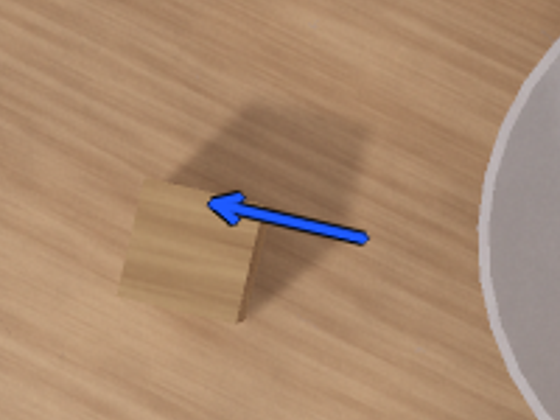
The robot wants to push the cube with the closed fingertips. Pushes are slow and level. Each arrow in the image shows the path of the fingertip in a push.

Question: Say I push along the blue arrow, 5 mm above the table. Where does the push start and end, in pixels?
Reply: From (362, 238) to (214, 203)

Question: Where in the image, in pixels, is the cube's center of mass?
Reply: (196, 251)

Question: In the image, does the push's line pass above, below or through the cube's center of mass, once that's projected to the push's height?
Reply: Above it

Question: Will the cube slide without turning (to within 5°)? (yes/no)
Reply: no
